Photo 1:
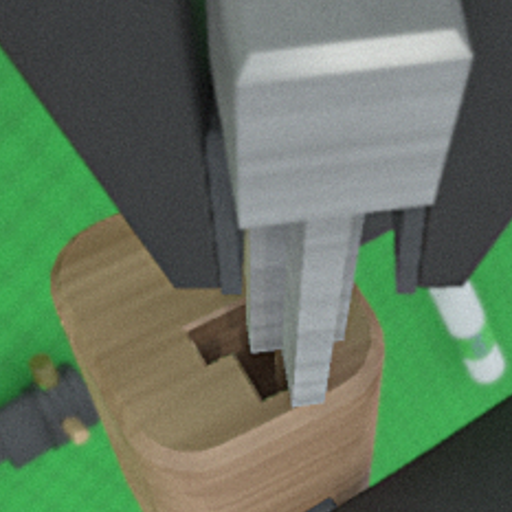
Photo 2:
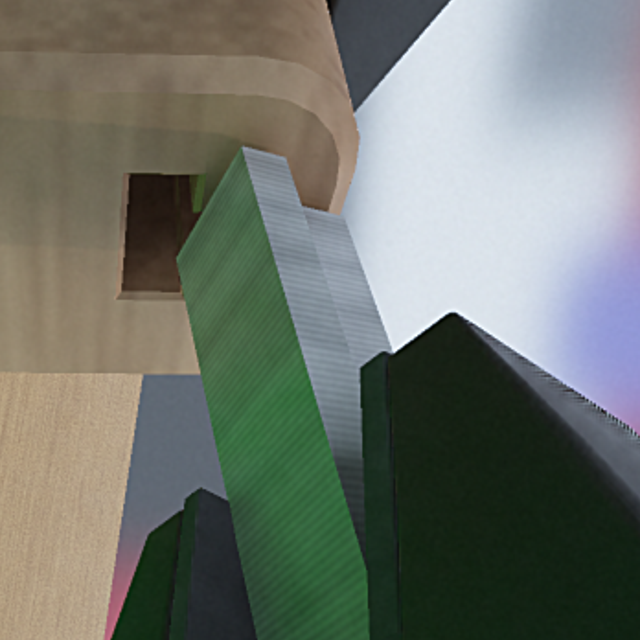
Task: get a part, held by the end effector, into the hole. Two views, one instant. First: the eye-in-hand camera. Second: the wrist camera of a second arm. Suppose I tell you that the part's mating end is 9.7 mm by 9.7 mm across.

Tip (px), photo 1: (300, 361)
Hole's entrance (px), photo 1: (257, 347)
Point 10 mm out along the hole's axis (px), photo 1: (251, 289)
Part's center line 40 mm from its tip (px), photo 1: (324, 84)
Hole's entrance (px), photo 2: (203, 242)
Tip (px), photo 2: (270, 220)
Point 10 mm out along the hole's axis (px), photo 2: (214, 353)
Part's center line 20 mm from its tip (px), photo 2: (345, 469)
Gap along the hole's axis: 0.8 mm
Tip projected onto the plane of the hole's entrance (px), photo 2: (268, 211)
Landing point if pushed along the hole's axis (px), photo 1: (300, 365)
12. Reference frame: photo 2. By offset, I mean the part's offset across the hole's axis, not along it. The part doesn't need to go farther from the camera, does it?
Yes, it does.
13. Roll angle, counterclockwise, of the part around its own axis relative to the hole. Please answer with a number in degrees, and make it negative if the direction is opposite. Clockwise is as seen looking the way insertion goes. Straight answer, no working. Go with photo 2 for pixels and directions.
-19
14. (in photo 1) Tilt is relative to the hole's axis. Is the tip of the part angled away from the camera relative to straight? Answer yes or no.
yes
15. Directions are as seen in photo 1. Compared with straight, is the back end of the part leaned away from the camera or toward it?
Toward the camera
